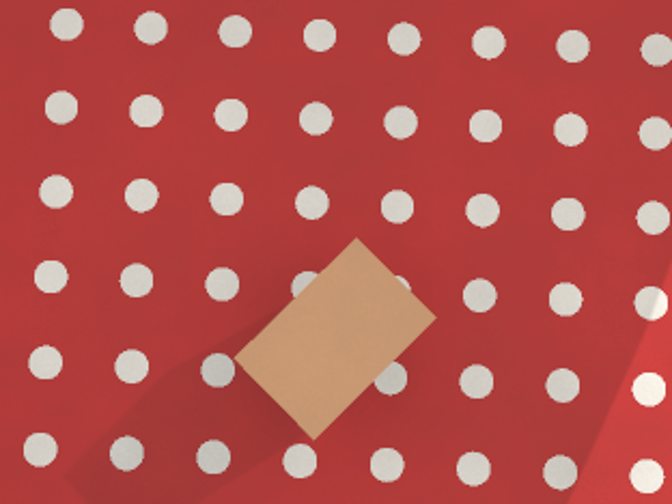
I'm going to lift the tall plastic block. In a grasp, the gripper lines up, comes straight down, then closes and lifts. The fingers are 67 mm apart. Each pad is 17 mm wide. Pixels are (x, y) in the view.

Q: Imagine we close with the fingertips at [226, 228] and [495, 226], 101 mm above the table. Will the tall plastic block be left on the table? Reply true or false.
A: true
